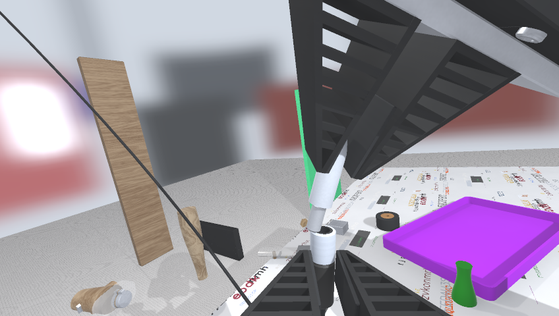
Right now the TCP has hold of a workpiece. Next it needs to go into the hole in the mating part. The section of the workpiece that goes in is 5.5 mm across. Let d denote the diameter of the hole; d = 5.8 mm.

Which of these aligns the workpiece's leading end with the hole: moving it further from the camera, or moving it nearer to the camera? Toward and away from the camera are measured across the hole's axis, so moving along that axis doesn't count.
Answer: further
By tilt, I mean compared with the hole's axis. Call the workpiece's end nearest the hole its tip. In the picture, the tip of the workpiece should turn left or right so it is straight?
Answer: right
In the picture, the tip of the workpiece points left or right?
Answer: left
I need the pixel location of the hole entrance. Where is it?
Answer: (323, 229)
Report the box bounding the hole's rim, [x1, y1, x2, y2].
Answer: [315, 226, 330, 233]
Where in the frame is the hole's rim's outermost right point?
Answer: (330, 230)
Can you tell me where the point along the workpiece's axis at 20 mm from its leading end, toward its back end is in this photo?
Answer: (326, 181)
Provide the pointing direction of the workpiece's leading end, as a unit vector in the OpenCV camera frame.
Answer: [-0.23, 0.96, 0.17]
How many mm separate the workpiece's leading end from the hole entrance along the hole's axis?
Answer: 1 mm
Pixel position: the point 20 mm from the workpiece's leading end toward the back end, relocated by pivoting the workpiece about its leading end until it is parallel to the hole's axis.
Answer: (313, 179)
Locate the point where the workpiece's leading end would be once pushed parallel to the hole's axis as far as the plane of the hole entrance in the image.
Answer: (312, 233)
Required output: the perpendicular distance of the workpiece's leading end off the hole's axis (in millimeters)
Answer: 5 mm
